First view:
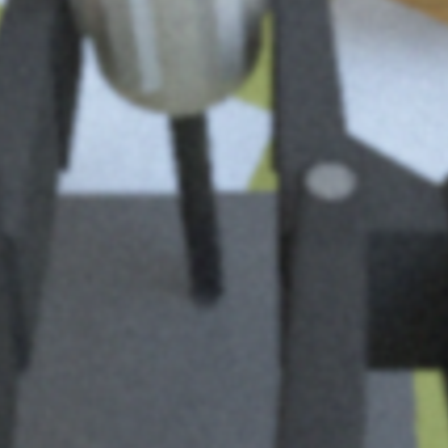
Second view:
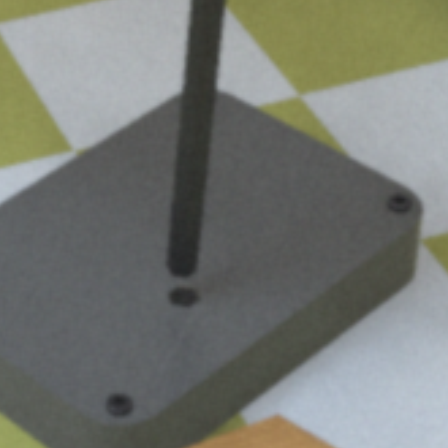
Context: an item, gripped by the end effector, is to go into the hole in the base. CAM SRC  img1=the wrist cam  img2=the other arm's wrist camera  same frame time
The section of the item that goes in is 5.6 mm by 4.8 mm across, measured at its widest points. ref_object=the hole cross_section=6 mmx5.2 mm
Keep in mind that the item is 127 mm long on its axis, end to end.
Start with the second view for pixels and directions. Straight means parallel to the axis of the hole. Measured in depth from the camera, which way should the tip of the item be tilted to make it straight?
Toward the camera
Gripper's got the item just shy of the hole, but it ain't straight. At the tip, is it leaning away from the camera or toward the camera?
Away
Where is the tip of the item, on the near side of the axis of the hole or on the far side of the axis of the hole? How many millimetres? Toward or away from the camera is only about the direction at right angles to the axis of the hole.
near side, 0.1 mm
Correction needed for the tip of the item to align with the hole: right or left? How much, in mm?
right, 0.6 mm
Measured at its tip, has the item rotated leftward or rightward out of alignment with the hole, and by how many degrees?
Leftward, 3°
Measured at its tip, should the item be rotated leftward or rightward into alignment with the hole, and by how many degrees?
Rightward, 3°
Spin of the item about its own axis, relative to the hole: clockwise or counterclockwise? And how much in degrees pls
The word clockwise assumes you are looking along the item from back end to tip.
Can't tell exactly from this view: somewhere between 17° clockwise and 12° counterclockwise. I'd look again from closer, or from another side.
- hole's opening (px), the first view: (205, 289)
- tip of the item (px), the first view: (206, 280)
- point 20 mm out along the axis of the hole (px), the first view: (199, 250)
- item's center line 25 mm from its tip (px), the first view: (199, 216)
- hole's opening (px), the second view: (184, 295)
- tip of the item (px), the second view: (181, 269)
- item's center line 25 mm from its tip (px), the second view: (191, 163)
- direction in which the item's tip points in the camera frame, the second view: [0.02, 0.76, 0.65]
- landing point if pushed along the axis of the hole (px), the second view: (180, 296)
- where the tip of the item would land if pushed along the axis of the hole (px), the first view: (208, 292)
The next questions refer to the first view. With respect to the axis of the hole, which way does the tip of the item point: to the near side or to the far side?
near side
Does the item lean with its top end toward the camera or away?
away
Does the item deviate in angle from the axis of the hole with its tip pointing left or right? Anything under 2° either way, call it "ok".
ok
